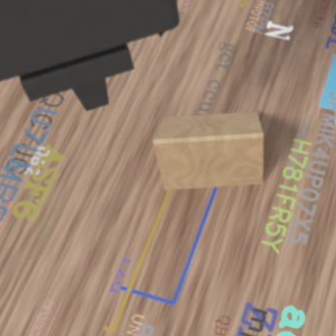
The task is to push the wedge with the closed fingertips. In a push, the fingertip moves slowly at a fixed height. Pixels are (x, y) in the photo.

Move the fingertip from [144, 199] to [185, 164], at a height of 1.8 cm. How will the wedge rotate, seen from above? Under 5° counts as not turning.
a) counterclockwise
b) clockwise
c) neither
b
